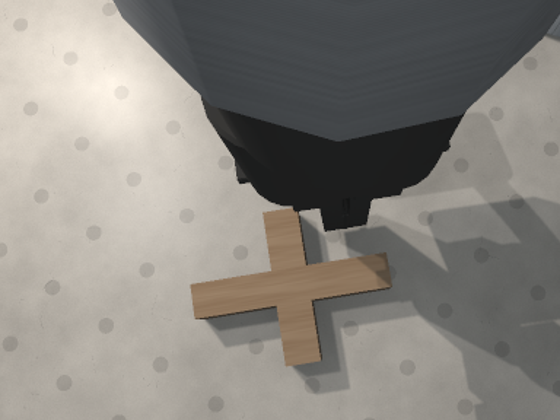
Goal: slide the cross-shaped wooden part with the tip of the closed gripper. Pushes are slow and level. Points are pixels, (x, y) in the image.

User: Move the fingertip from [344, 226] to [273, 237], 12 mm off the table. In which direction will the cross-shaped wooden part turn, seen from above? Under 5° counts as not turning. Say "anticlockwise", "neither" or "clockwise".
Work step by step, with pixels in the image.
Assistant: In the image, it goes mostly left.
The center of mass is at [293, 286].
The push's line passes above the center of mass.
Pushing left, above the center of mass, turns it counterclockwise.
Answer: anticlockwise
